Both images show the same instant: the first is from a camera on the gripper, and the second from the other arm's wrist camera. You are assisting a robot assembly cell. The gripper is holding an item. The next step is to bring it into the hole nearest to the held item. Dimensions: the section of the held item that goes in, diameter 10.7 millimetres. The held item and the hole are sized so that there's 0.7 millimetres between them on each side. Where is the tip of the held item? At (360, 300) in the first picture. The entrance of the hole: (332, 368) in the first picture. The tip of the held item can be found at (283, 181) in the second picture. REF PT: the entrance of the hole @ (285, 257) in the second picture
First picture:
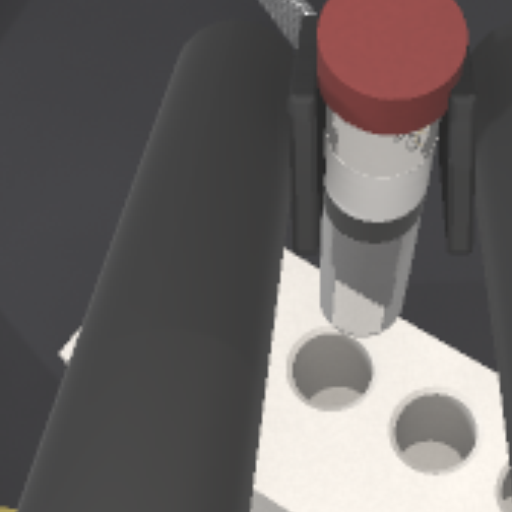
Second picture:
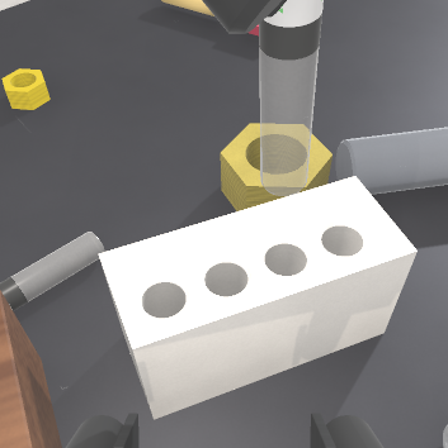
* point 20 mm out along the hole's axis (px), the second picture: (291, 205)
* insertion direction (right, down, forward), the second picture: [0.02, 0.58, 0.81]
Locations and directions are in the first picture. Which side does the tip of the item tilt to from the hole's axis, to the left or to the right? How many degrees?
left, 3.0 deg
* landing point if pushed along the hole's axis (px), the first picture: (363, 370)
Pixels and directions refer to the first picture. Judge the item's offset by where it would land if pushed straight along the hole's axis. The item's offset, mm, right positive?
5 mm
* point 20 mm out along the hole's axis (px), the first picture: (327, 325)
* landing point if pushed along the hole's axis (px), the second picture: (275, 267)
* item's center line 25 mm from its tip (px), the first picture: (369, 228)
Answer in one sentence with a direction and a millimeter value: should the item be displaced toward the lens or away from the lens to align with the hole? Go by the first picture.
It should be displaced 1 mm away from the lens.
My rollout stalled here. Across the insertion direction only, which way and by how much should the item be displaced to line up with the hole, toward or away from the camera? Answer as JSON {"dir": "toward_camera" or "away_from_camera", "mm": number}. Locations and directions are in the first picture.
{"dir": "away_from_camera", "mm": 1}
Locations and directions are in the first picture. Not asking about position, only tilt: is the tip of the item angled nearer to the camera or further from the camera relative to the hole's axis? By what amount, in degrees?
further, 1.0 deg
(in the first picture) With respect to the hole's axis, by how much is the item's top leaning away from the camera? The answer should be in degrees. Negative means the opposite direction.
-1.0
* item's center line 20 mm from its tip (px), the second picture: (286, 107)
